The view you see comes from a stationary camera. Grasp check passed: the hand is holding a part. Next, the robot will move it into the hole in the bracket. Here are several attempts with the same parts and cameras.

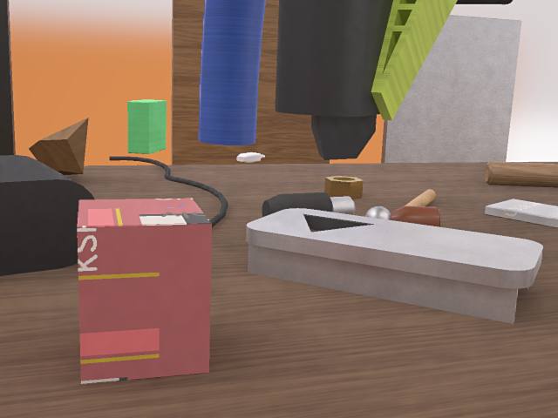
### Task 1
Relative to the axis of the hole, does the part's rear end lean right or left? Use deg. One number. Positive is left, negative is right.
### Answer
0.0

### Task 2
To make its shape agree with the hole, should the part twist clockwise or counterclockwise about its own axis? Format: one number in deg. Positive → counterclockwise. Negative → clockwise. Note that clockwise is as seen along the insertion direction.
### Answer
0.0

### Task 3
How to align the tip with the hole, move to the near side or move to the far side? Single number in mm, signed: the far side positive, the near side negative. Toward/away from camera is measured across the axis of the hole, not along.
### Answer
0.0

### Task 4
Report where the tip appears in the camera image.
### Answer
x=333, y=157

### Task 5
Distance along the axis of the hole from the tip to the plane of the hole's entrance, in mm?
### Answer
23.7 mm

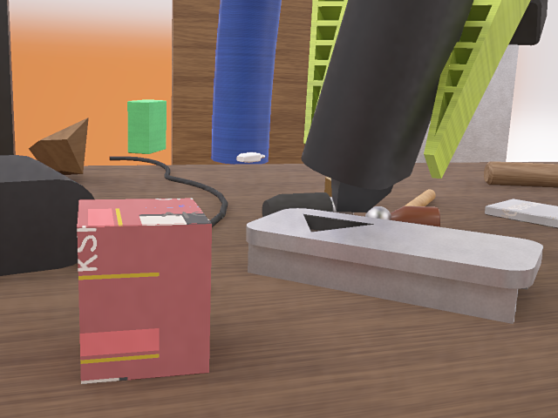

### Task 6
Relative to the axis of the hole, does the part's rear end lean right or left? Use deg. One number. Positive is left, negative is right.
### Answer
-13.9

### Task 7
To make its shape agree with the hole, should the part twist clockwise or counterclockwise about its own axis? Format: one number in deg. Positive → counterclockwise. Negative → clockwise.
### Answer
0.0

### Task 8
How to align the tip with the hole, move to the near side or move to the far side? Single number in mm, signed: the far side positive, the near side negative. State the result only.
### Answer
-3.0

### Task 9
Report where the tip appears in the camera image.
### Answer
x=345, y=207

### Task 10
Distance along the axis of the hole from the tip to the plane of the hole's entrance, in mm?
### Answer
5.5 mm

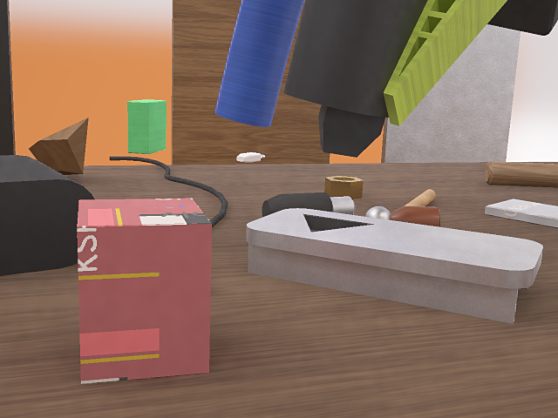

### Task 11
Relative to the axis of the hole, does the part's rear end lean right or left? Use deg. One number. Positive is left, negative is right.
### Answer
-11.2

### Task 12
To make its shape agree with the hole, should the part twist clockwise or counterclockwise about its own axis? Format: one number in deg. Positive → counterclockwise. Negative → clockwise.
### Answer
2.9

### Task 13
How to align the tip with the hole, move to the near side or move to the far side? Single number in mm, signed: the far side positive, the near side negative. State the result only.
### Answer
3.6

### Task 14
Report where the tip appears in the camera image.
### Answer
x=333, y=152

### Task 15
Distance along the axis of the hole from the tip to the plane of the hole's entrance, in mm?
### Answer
26.2 mm

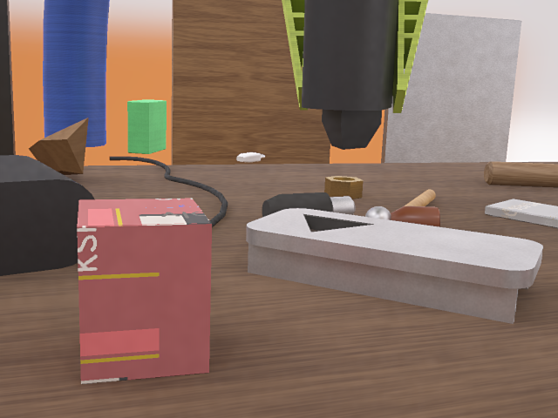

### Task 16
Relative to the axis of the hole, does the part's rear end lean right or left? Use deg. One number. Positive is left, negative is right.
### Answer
0.8

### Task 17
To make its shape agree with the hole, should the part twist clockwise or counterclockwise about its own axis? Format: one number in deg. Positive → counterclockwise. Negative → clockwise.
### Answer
-10.2

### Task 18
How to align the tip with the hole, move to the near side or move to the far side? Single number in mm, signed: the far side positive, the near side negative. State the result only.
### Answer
-34.6

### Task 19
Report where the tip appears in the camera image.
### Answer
x=346, y=147

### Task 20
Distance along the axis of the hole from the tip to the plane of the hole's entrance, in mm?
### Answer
23.8 mm

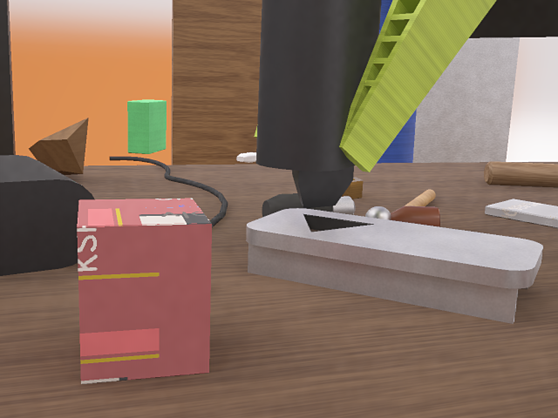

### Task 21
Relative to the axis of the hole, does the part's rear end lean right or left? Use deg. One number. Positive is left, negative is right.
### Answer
-0.2

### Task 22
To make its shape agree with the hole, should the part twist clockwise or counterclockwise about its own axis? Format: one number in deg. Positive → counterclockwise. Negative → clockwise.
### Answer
-0.7

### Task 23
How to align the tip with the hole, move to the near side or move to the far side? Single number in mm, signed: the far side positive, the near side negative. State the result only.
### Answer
-5.5

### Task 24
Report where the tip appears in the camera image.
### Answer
x=312, y=204

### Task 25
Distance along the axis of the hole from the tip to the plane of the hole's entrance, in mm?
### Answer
5.2 mm

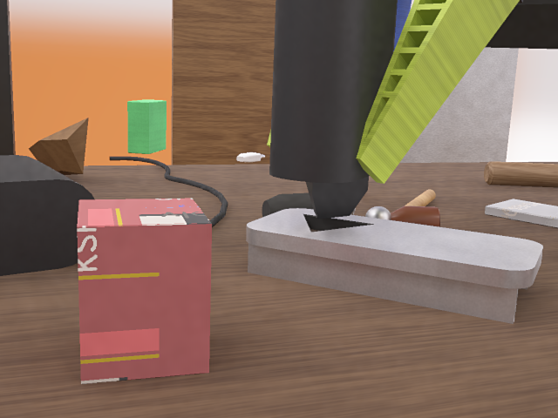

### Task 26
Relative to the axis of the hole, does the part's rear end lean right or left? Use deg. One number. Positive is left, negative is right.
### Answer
0.0

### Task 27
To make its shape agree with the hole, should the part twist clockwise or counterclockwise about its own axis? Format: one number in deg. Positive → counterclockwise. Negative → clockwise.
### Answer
0.6

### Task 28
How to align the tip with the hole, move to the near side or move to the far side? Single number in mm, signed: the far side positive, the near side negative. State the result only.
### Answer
-2.4

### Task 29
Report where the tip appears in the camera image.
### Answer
x=327, y=215

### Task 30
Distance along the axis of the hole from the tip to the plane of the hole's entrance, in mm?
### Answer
2.3 mm

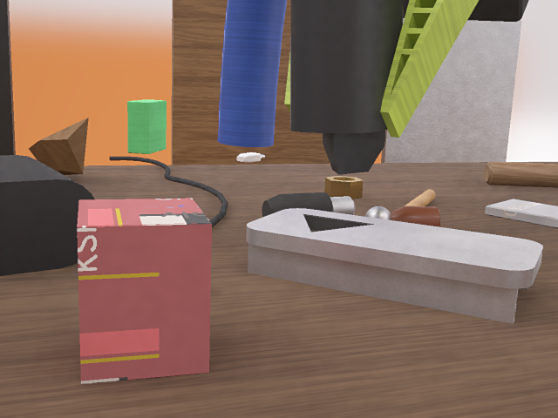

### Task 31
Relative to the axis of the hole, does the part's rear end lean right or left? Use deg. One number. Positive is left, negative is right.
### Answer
2.5

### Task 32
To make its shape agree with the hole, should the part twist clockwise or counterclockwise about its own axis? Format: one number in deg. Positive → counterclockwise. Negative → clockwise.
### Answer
-1.5

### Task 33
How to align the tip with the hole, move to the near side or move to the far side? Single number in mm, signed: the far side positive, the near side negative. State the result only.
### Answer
-11.8

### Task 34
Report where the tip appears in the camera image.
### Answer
x=346, y=172

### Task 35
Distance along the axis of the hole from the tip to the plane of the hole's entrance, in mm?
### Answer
17.2 mm

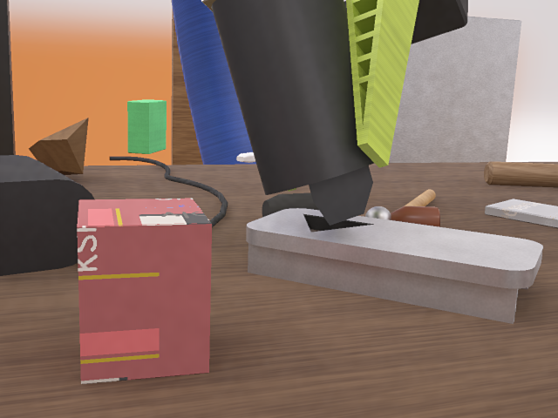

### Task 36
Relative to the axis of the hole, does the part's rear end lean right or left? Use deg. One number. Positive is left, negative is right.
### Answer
18.9

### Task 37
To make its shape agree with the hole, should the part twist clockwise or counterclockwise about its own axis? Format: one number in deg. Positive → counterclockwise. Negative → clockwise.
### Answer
7.0

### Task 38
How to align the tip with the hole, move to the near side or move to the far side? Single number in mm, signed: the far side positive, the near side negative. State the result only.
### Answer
4.1

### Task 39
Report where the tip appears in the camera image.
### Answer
x=341, y=220

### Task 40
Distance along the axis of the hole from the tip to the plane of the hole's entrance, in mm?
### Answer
2.3 mm
